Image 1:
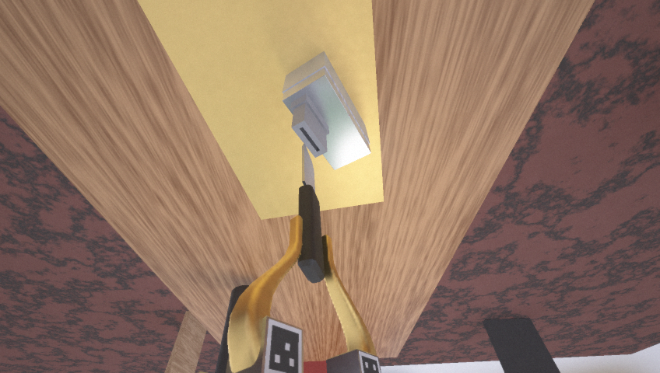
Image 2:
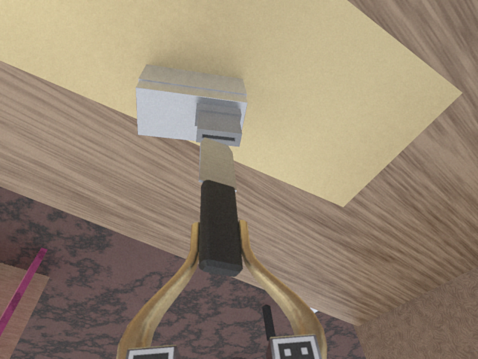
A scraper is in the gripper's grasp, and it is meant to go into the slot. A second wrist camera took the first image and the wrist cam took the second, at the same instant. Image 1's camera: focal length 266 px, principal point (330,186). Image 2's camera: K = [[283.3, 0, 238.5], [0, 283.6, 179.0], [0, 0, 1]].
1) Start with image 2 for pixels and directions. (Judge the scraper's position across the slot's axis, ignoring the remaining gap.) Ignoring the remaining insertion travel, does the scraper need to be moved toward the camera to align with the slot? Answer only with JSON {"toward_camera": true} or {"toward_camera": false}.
{"toward_camera": false}

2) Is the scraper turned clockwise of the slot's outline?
Yes.

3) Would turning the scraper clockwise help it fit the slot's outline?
No.

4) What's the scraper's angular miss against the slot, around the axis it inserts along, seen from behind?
15 degrees clockwise

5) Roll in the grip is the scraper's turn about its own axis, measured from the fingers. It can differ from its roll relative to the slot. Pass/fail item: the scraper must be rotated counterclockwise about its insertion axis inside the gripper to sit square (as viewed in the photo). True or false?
True

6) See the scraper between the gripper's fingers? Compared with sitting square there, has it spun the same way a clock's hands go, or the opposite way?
It has spun the same way as a clock's hands, by 24°.

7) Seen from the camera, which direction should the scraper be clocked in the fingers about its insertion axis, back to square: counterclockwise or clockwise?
counterclockwise

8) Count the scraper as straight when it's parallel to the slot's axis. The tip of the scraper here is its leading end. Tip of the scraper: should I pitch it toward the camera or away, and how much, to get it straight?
Away, 3°

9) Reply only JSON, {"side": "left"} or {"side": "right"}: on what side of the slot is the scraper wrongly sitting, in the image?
{"side": "left"}

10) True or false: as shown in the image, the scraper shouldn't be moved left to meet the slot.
True

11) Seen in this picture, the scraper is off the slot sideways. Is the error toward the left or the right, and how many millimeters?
Toward the left, 2.0 mm
